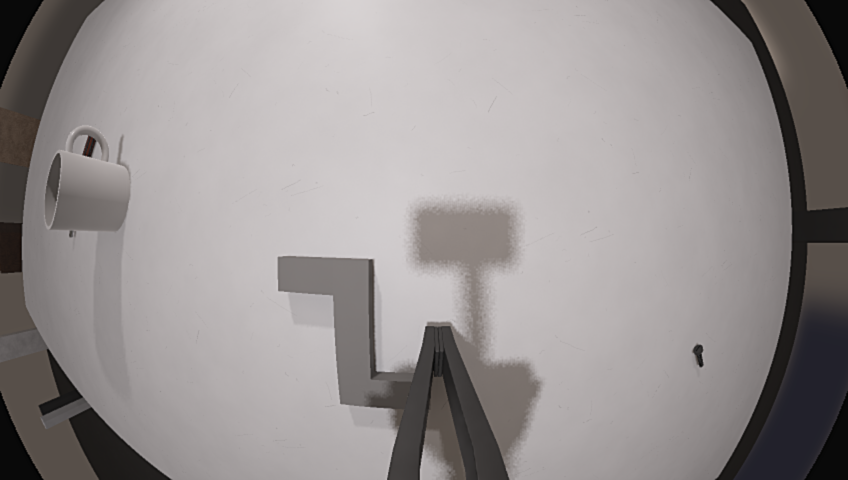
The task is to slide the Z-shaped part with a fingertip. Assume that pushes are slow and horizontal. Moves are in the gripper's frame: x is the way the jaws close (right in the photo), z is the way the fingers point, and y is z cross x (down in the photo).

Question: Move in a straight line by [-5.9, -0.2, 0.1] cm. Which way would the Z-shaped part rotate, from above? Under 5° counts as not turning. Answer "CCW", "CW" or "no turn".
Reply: no turn

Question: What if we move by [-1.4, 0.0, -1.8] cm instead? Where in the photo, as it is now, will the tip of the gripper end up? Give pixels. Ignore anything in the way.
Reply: [412, 359]
